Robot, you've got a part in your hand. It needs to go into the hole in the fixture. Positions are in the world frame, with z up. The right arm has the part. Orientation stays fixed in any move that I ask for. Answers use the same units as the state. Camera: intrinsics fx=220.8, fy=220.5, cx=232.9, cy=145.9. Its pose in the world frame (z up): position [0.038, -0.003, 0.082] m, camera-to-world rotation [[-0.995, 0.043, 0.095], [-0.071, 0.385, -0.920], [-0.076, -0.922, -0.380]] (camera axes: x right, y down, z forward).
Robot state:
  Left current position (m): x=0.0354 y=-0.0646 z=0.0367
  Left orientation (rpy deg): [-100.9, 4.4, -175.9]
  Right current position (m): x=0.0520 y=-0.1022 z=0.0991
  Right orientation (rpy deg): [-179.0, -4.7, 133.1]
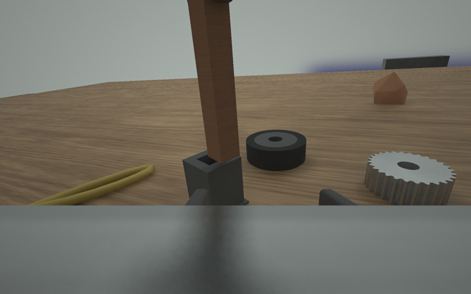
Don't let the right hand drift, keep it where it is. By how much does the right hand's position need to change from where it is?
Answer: x=0.0000 y=0.0000 z=0.0000

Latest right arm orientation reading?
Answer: [-179.0, -4.7, 133.1]
